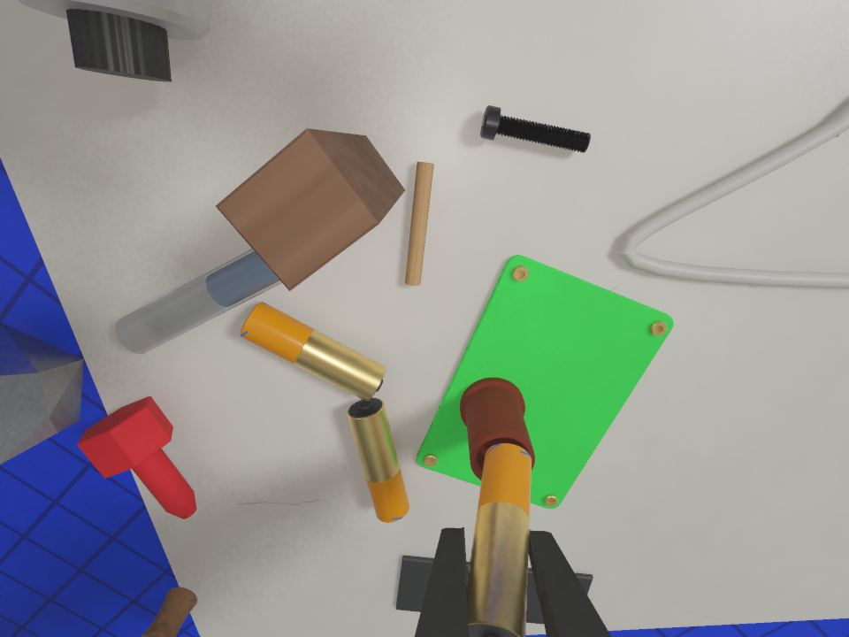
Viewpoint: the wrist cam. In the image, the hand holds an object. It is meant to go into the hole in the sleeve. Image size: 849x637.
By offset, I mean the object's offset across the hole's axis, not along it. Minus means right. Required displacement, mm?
1.9 mm
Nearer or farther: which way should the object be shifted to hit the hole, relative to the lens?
Farther
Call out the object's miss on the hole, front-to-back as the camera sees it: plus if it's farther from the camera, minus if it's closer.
-2.8 mm
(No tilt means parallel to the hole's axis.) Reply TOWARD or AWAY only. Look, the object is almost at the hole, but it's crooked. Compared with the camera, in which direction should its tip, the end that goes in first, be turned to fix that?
AWAY
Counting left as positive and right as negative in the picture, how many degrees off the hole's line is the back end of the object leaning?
14°
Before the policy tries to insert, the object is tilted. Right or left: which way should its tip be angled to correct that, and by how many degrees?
Left, 14 degrees
